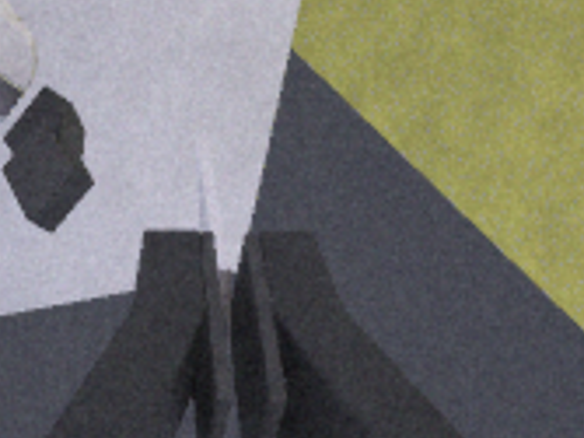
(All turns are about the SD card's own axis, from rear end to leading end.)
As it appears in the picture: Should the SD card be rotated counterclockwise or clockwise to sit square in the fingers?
Clockwise
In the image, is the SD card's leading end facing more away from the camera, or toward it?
Away
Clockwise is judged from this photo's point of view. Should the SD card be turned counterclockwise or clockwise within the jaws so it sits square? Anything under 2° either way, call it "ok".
Clockwise
